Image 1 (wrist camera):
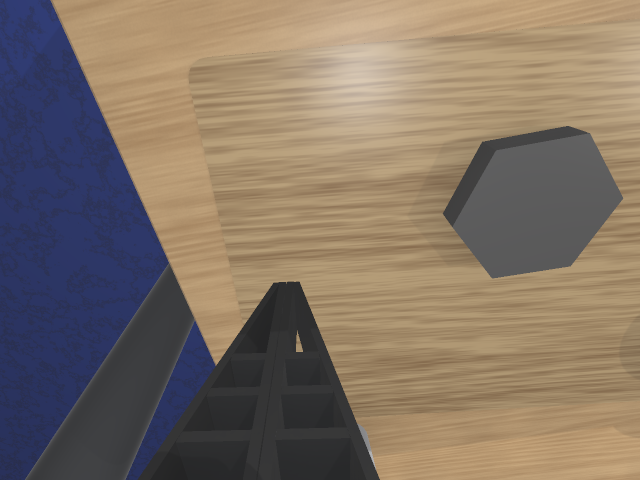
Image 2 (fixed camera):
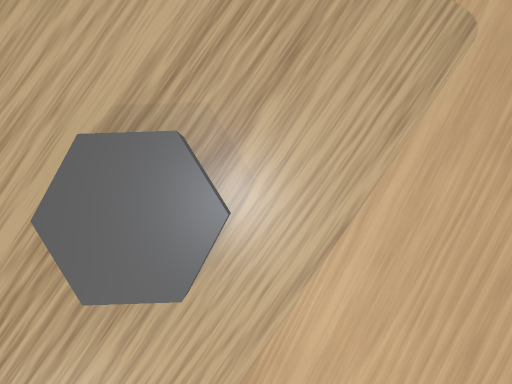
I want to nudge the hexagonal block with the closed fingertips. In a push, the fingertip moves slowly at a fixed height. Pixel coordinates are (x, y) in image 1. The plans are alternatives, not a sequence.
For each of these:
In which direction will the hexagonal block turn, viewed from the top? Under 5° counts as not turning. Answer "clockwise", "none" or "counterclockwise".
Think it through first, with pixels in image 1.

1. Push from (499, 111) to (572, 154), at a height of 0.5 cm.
Center of mass: (528, 206)
Looking along the push, its line passes 3.2 cm left of the center of mass.
Pushing on the left turns it clockwise.
Answer: clockwise

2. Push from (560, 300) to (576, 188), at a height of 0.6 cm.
Center of mass: (528, 206)
Looking along the push, its line passes 2.6 cm right of the center of mass.
Pushing on the right turns it counterclockwise.
Answer: counterclockwise

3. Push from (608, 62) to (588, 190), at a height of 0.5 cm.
Center of mass: (528, 206)
Looking along the push, its line passes 3.3 cm left of the center of mass.
Pushing on the left turns it clockwise.
Answer: clockwise
